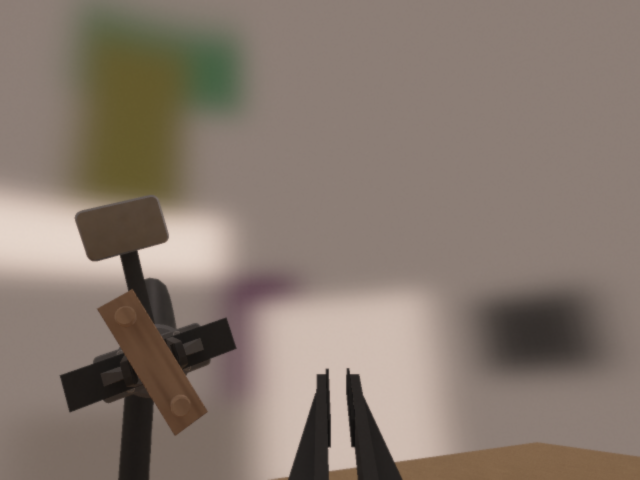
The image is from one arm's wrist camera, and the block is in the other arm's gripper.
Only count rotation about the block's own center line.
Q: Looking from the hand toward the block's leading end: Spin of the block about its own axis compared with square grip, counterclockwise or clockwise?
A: Clockwise
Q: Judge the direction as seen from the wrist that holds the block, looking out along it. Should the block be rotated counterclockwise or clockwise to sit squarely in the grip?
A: Counterclockwise
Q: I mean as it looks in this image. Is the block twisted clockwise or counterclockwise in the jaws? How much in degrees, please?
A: Counterclockwise, 14°
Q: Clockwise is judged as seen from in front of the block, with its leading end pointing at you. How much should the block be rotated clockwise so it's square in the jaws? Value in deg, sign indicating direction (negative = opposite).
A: 14
